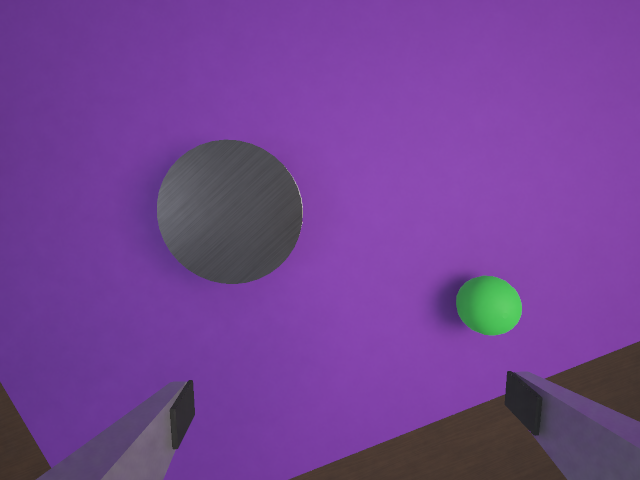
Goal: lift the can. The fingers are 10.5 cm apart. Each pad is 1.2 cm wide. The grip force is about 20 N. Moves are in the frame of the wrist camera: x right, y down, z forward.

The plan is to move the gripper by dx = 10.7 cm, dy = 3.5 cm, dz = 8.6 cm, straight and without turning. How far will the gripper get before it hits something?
All the way

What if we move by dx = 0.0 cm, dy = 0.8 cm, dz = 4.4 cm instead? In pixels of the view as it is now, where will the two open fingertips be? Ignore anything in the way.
(230, 367) and (453, 361)

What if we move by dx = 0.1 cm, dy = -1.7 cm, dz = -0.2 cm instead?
(194, 349) and (511, 341)

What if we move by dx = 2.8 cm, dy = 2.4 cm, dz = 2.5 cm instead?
(287, 427) and (538, 418)
